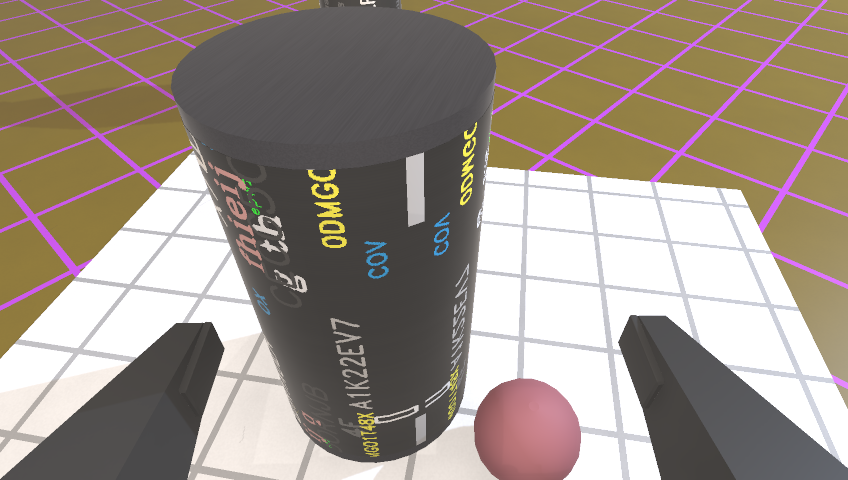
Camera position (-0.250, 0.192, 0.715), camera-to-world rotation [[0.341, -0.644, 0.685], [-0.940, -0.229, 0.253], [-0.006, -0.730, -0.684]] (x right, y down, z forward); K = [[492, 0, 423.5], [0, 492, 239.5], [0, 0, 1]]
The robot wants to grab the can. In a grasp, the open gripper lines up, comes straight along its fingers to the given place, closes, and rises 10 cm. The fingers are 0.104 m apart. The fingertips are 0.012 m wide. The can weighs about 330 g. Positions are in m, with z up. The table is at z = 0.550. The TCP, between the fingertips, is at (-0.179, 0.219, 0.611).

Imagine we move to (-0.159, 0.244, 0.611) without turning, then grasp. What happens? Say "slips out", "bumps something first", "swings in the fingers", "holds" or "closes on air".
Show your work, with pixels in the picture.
Open fingertips: (190, 261) and (540, 255)
Their height above the table: 0.061 m
Way in: clear.
The fingers overlap it by 0.035 m from their tips.
Width at the pads: 0.065 m
Once gripped, the pads press on it head-on.
Weight: about 330 g
Center of mass: (364, 262)
The pads can hold that.
Answer: holds

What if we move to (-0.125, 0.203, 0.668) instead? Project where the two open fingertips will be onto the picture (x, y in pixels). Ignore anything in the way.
(344, 42) and (766, 37)

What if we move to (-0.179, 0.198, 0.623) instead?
(282, 330) and (733, 322)

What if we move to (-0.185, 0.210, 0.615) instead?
(231, 357) and (667, 350)

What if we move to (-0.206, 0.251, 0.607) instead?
(40, 396) and (473, 388)

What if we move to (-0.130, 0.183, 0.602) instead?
(418, 265) and (742, 260)

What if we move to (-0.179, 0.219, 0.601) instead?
(229, 356) and (613, 350)
